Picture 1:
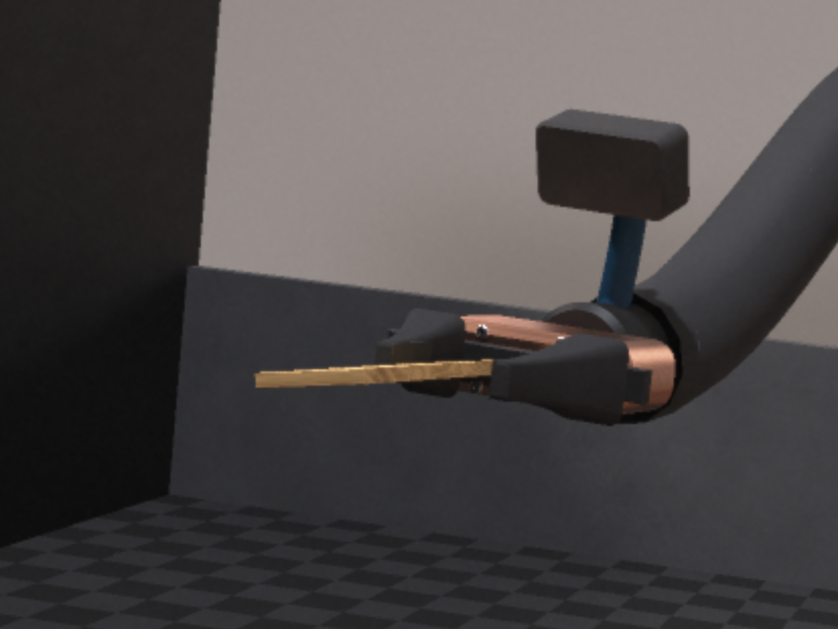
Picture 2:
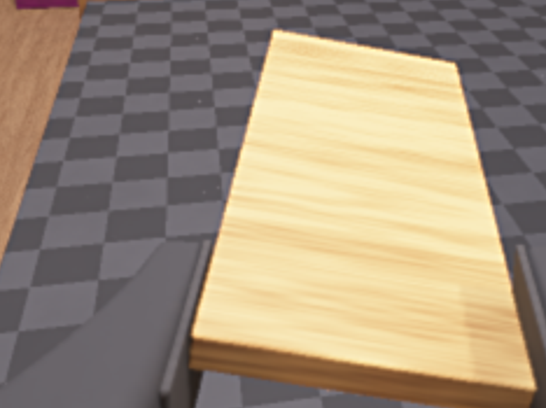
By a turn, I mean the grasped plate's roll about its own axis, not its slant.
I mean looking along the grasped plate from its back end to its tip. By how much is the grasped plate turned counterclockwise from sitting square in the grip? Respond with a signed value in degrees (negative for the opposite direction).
-10

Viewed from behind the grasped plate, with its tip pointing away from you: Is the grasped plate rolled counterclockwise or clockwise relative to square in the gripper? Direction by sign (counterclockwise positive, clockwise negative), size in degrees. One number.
-10

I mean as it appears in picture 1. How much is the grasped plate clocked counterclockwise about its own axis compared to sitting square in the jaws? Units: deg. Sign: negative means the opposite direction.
10
